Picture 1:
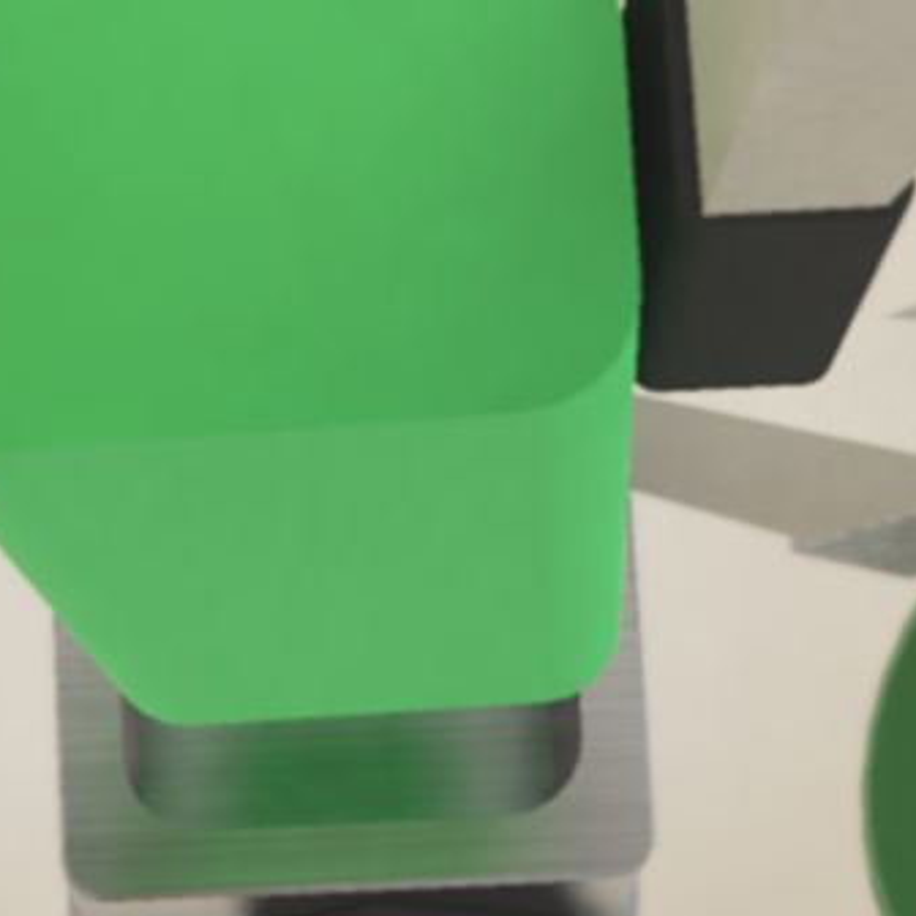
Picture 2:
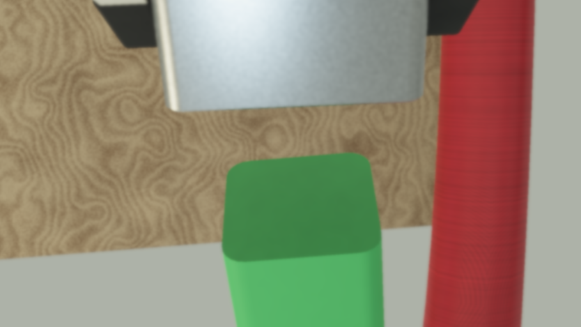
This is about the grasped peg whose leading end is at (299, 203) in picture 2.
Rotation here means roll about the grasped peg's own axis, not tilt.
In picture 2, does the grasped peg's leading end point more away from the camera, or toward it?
Toward
